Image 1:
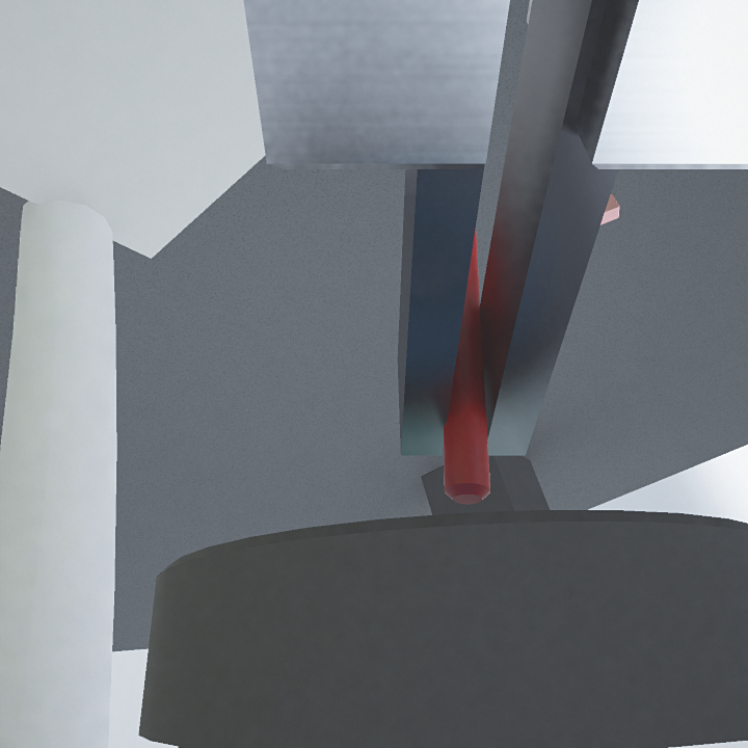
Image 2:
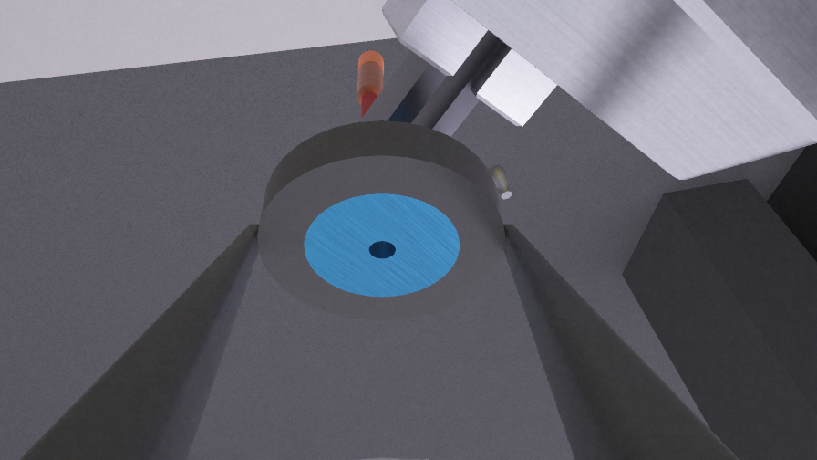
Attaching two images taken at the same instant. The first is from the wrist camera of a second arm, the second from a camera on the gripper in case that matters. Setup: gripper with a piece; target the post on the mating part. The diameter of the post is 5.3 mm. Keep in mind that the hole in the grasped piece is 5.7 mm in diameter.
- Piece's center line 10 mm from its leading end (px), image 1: [467, 695]
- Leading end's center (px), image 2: [382, 212]
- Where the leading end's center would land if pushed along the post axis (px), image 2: [382, 185]
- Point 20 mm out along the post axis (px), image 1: [474, 695]
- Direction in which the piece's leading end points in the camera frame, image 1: [-0.03, -0.90, 0.42]
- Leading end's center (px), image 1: [456, 572]
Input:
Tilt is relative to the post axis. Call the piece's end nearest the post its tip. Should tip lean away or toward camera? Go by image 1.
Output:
away
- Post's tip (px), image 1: [467, 499]
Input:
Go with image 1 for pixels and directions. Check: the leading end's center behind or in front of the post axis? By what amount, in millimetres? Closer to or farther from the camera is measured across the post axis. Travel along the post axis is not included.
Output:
10.5 mm in front
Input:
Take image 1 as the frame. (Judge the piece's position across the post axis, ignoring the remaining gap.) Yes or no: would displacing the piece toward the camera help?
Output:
No
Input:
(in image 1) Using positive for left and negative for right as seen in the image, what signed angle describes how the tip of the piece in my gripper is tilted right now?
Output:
3.6°
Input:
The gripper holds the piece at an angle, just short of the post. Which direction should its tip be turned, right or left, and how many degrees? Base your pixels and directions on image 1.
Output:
Right, 3.6 degrees
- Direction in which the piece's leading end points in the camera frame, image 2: [-0.03, -0.73, 0.68]
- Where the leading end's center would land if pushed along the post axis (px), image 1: [454, 463]
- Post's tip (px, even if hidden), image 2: [366, 217]
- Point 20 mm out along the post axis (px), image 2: [364, 273]
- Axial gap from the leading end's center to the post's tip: 10.7 mm
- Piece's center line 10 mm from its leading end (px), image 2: [382, 245]
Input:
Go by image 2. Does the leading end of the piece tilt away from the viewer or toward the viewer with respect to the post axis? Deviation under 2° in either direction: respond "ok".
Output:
Toward
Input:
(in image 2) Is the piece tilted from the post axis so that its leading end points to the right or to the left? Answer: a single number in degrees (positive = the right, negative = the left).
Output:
-0.2
